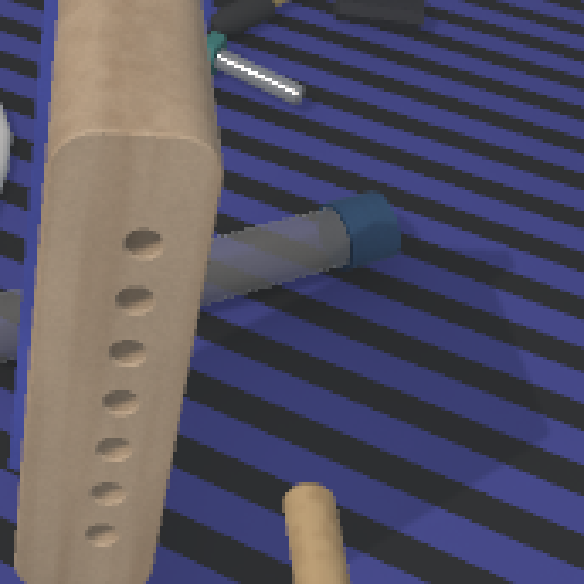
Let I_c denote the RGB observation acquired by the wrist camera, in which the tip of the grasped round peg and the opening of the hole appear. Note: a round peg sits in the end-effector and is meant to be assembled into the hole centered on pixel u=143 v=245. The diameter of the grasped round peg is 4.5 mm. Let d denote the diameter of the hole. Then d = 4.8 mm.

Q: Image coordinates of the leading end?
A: [307, 492]
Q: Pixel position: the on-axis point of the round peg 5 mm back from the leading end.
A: [317, 554]
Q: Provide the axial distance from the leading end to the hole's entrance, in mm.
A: 39.2 mm
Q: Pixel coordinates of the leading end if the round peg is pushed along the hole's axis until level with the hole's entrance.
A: [252, 158]
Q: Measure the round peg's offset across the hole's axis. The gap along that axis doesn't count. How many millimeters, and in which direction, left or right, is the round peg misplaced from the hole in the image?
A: 14.5 mm, right
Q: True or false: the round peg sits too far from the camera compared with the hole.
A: False
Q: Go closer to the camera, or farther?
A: Farther.
